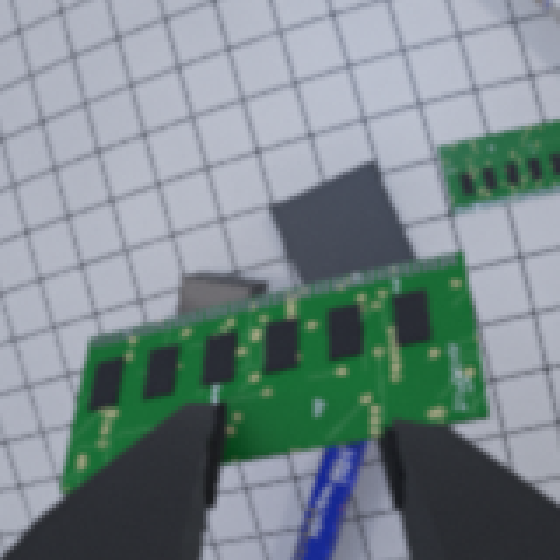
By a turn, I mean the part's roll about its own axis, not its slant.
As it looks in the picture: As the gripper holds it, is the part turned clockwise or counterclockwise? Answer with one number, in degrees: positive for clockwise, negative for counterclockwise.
-19.6

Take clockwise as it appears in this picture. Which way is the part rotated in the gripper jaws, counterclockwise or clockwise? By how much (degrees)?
Counterclockwise, 19.6°

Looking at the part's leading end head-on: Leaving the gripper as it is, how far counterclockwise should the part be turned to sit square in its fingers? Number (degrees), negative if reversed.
19.6

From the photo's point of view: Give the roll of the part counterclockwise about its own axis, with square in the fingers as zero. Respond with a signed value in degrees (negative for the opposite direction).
19.6
